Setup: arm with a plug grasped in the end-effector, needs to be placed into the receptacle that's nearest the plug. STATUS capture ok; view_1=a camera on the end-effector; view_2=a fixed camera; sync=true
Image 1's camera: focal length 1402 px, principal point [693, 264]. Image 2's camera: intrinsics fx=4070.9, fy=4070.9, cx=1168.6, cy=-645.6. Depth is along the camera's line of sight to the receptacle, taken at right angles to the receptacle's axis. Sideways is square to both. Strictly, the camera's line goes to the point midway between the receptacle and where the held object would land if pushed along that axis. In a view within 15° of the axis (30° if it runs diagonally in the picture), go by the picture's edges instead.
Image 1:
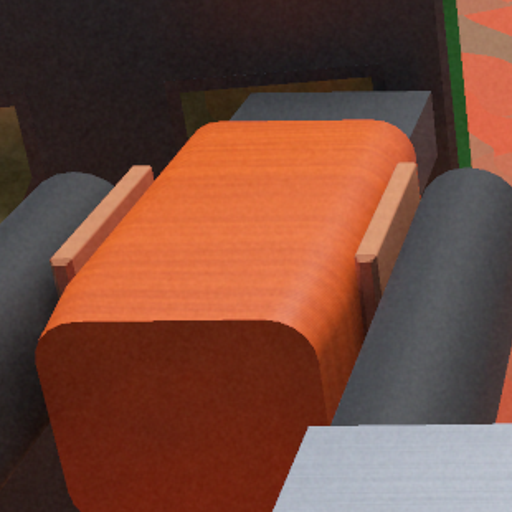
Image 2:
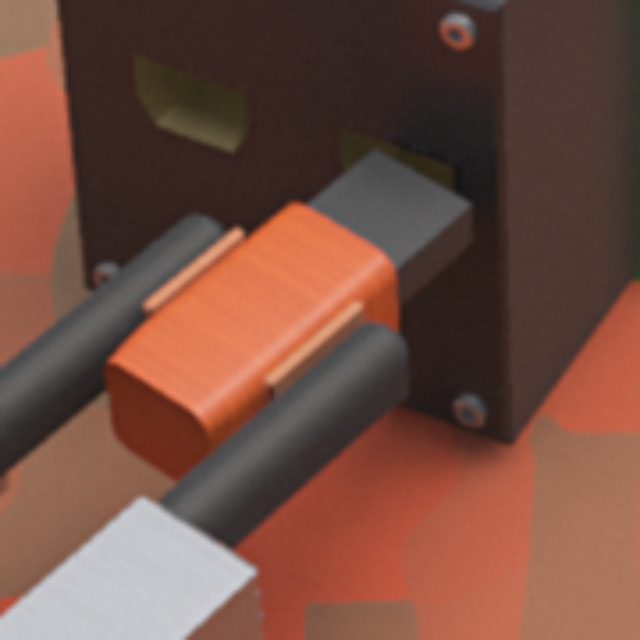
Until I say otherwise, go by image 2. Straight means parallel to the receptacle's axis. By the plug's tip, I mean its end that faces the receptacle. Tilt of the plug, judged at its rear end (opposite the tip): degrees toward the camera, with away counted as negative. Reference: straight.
-7°

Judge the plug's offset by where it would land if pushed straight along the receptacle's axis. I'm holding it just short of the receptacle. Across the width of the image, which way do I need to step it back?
To the left.

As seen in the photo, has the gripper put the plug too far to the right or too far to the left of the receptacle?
It has put it too far to the right.

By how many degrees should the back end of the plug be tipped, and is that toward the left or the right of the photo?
10°, toward the right.

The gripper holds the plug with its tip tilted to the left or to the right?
The tip is tilted to the right.
